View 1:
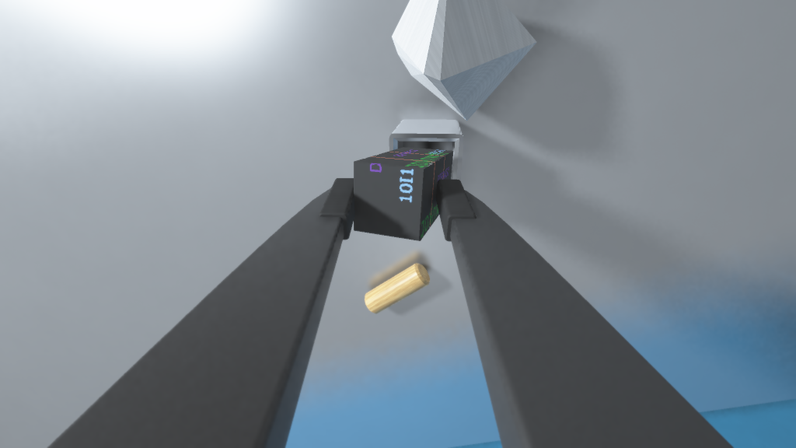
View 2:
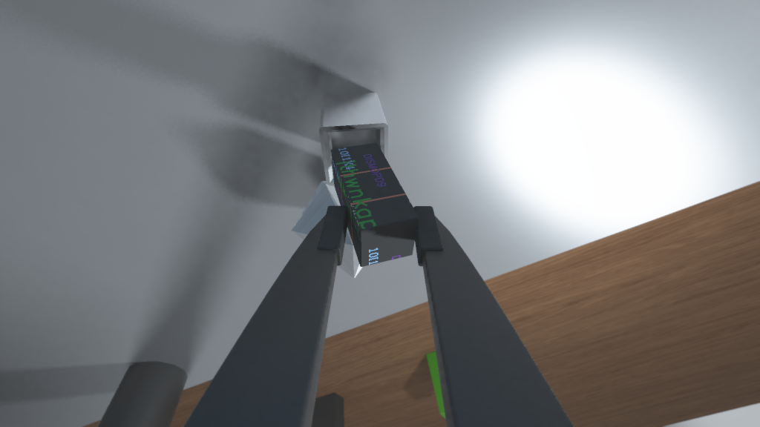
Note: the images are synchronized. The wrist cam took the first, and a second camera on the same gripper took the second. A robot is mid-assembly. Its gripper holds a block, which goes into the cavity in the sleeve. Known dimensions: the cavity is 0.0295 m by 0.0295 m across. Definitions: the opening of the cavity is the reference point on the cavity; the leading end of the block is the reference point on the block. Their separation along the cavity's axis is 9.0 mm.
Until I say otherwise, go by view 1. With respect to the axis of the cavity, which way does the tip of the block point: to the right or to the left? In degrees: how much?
12° right
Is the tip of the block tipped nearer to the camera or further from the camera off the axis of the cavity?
Further
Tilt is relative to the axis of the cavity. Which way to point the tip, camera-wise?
Toward the camera.
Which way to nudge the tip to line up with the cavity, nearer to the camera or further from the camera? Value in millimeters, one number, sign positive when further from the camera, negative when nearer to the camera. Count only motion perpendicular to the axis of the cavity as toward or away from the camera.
+0.6
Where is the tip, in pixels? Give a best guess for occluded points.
(426, 174)
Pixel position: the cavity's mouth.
(425, 170)
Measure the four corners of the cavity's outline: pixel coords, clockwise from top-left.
(397, 141), (455, 142), (451, 197), (397, 195)
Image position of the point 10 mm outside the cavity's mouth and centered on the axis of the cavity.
(424, 175)
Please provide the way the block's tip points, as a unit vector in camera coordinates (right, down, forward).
[0.32, -0.28, 0.90]
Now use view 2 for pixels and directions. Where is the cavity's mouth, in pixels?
(355, 156)
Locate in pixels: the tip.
(354, 164)
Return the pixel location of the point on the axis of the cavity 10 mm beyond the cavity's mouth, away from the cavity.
(356, 164)
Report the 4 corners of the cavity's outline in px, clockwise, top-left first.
(327, 134), (380, 130), (381, 176), (333, 179)
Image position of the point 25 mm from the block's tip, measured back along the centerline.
(366, 193)
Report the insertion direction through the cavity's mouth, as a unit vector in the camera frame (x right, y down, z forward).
[-0.10, -0.61, 0.79]
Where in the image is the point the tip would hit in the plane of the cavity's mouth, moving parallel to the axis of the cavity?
(354, 157)
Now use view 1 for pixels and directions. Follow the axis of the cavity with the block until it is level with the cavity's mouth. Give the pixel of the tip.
(427, 169)
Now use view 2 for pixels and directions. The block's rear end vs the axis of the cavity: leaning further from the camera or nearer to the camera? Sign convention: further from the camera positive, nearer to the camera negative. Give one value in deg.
+7
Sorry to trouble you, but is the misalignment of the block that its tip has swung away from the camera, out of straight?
No
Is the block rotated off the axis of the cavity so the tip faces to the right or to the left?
Left
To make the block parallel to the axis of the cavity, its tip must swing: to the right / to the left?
Right
